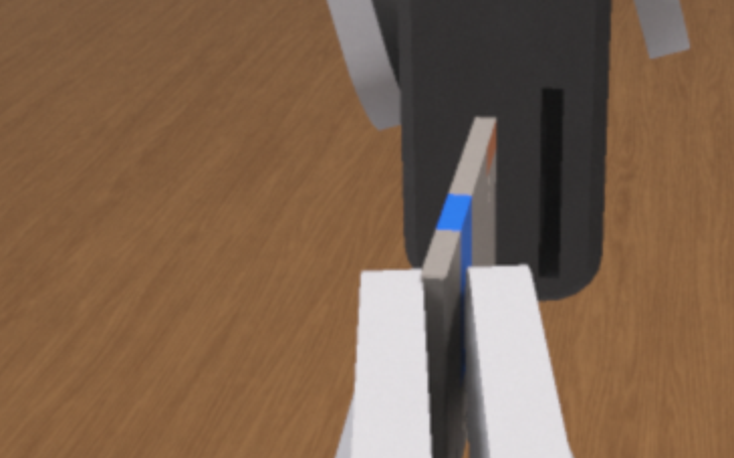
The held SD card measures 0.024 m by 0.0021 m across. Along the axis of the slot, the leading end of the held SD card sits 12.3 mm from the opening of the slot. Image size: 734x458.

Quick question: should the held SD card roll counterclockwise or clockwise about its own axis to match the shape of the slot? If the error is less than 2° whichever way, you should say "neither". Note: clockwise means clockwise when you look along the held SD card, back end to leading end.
neither
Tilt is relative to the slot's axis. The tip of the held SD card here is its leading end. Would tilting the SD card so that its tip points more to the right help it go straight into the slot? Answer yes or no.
no
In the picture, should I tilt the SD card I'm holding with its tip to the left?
Yes
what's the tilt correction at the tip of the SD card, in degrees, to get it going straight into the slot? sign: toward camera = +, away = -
+2°
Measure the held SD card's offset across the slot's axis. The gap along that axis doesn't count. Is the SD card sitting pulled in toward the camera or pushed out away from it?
Pulled in toward the camera, 1 mm.
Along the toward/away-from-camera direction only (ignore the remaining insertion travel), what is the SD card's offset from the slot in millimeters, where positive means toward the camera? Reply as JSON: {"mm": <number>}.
{"mm": 1}
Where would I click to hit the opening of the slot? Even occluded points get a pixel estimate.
[550, 185]
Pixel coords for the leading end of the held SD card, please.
[485, 222]
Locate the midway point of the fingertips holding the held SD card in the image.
[443, 331]
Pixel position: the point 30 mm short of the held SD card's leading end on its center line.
[438, 389]
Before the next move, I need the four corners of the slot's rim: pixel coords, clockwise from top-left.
[541, 87], [563, 88], [559, 278], [538, 277]
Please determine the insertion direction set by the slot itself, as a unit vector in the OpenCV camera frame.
[0.10, -0.37, 0.92]
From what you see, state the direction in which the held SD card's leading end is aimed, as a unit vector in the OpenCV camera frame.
[0.14, -0.33, 0.93]
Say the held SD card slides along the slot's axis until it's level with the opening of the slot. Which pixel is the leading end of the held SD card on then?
[495, 166]
